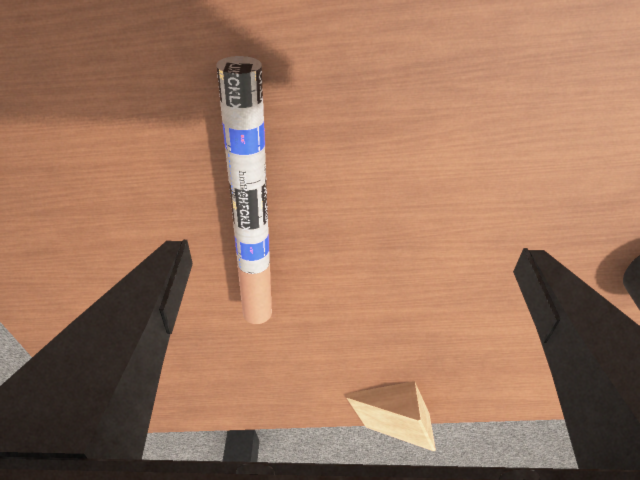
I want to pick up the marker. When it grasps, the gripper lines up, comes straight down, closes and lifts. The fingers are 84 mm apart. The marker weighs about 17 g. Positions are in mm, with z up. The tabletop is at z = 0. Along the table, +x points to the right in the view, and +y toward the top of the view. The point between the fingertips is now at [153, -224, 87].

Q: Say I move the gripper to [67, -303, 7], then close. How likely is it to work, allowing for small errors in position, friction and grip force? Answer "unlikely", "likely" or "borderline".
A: unlikely
